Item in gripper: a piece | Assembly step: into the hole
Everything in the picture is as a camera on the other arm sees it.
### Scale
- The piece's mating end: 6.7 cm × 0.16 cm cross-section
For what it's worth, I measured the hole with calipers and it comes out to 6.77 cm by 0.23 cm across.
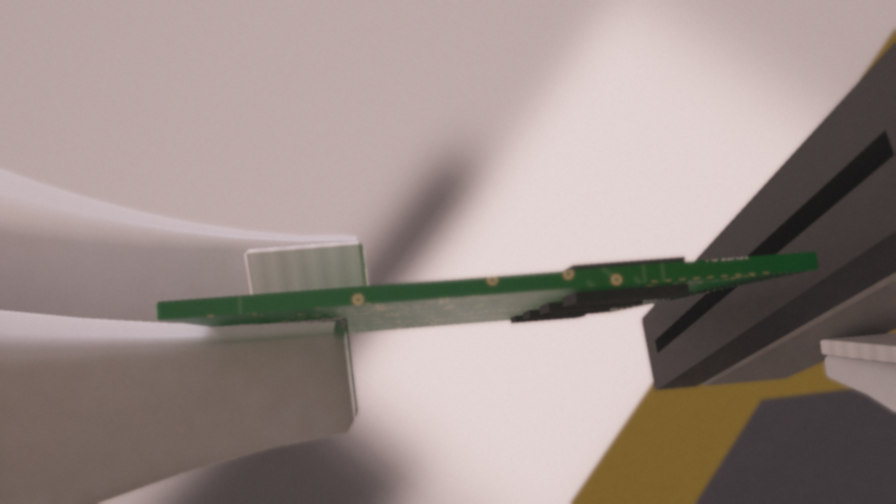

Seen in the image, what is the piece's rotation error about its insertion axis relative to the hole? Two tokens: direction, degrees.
clockwise 14
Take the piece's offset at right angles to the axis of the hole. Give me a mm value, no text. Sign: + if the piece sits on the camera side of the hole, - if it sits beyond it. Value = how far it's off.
-7.9
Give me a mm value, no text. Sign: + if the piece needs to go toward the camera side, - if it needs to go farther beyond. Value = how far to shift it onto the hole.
7.9
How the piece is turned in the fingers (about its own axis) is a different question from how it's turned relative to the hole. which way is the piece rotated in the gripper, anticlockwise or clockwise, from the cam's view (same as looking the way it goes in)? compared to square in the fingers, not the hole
anticlockwise
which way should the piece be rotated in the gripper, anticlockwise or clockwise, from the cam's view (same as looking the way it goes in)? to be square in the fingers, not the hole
clockwise
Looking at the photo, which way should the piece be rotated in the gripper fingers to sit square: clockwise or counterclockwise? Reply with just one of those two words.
clockwise
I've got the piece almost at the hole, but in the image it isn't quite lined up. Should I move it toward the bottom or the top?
top
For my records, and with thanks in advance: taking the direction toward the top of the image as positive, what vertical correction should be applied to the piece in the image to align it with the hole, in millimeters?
+0.9 mm
